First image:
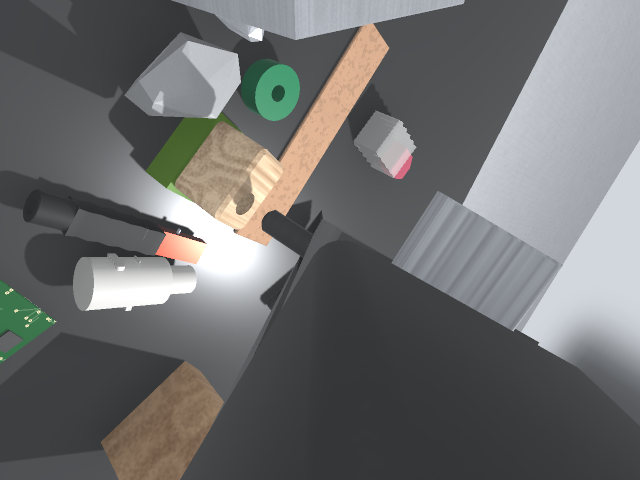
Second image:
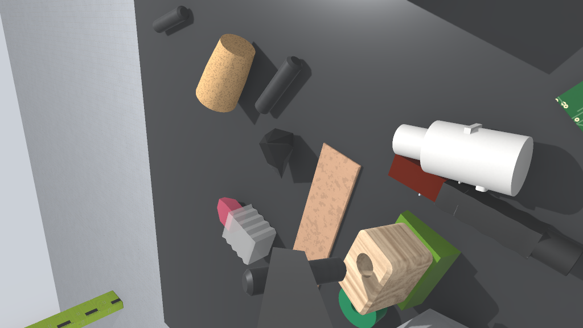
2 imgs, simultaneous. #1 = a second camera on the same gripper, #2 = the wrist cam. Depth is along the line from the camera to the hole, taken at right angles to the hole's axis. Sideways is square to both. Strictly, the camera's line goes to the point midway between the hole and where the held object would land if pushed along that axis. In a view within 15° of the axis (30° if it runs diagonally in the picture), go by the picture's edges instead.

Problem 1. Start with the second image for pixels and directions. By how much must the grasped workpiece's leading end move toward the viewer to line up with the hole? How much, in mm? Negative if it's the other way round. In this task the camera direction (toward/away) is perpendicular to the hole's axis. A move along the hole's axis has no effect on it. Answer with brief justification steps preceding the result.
The second image: tip at (342,268), hole at (364,265)
The first image: tip at (266,218), hole at (245,204)
Let g be the gap along the axis, d the offset away from the second image's camera, and s the offset downward in the second image
s ≈ -1.1 mm
In the second image it looks 10.2 mm out along the axis: 0.77 g + 0.63 d = 10.2
In the first image it looks -0.6 mm across the axis (down is positive): -0.87 d - 0.49 s = -0.6
Solving: g = 12.2 mm, d = 1.3 mm
Final answer: 1.3
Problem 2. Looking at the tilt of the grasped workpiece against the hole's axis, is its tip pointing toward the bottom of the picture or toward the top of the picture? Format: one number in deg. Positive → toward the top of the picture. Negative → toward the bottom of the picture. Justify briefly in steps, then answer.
Tip at (342,268)
30 mm back along its center line: (282,277)
If it were straight, that would be at (286,282)
The difference has a component of 5.7 px toward the top of the picture
At about 2.45 px/mm, that's 5.7 / 2.45 = 2.3 mm
Its back end leans asin(2.3 / 30) = 4° that way, so its tip points toward the bottom of the picture
Final answer: -4
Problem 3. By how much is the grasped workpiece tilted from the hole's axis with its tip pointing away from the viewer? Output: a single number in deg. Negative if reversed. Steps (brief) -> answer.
Tip at (342,268)
30 mm back along its center line: (282,277)
If it were straight, that would be at (286,282)
The difference has a component of 3.2 px away from the viewer
At about 1.1 px/mm, that's 3.2 / 1.1 = 2.9 mm
Its back end leans asin(2.9 / 30) = 6° that way, so its tip points toward the viewer
Final answer: -6
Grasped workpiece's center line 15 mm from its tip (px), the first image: (293,236)
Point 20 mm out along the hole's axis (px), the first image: (277,227)
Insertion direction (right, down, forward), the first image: [-0.76, -0.54, 0.36]
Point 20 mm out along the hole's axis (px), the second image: (330,273)
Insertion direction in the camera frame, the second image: [0.85, -0.05, 0.52]
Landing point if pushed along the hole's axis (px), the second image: (362,263)
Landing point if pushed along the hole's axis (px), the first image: (247,204)
